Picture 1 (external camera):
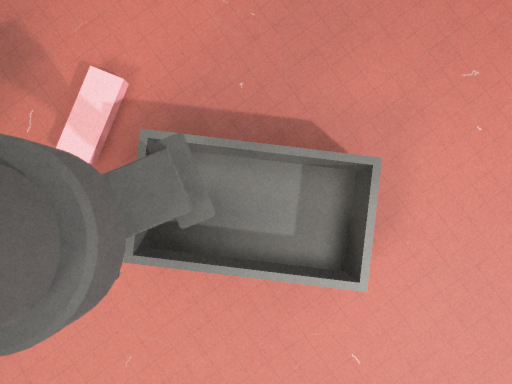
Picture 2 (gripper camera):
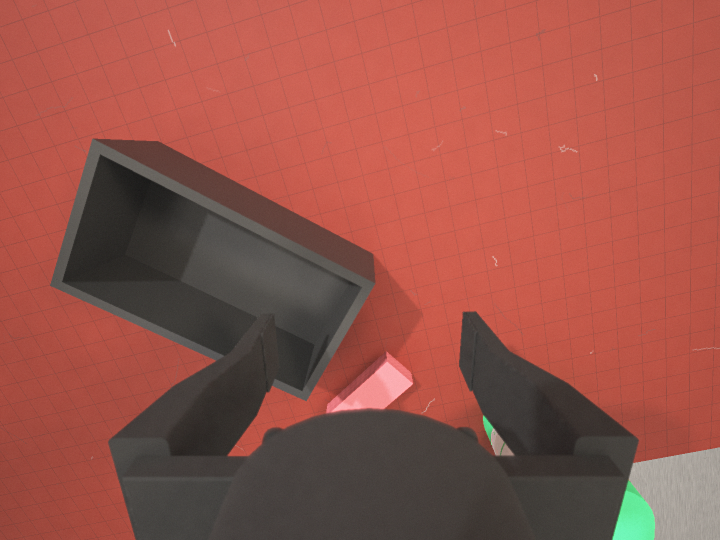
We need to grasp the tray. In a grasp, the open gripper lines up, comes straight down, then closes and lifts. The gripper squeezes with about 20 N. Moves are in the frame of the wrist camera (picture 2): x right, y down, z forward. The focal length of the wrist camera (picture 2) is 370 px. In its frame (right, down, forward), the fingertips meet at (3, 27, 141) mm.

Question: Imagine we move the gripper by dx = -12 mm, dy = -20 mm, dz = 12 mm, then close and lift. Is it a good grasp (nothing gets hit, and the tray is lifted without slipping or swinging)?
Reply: Yes.

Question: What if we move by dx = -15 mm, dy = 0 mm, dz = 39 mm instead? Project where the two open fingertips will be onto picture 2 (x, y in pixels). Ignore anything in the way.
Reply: (265, 325) and (408, 324)
